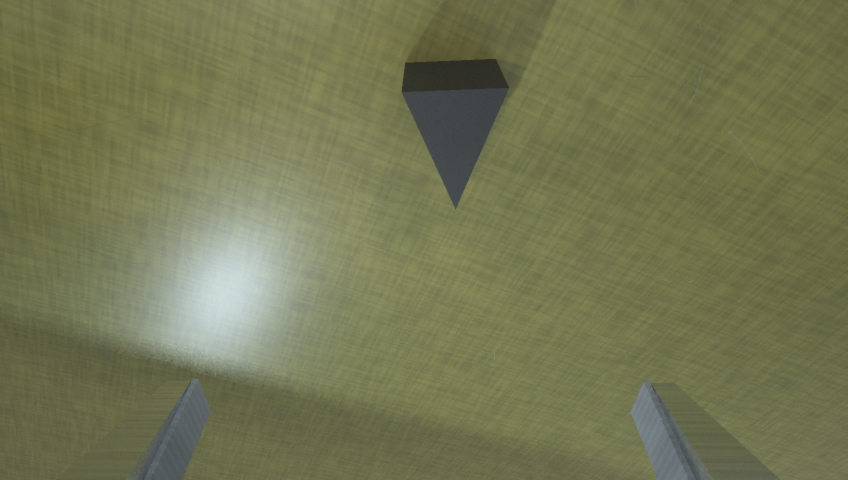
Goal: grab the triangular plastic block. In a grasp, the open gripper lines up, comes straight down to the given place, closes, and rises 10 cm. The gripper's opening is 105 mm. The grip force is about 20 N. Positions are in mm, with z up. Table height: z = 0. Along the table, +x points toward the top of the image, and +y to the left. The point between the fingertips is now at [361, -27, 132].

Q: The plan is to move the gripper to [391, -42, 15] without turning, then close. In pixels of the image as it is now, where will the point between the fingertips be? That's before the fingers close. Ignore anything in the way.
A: [460, 108]

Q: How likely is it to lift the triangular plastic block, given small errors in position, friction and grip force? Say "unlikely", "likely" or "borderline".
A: likely

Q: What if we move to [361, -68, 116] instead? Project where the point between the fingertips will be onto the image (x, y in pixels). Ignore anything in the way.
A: [573, 346]

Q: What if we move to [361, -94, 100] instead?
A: [646, 305]

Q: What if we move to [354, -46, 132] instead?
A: [499, 413]

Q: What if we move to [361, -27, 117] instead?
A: [421, 350]

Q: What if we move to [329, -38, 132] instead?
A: [460, 467]

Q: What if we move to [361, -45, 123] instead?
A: [491, 368]

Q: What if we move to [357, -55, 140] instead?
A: [542, 437]

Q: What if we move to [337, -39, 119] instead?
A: [462, 409]
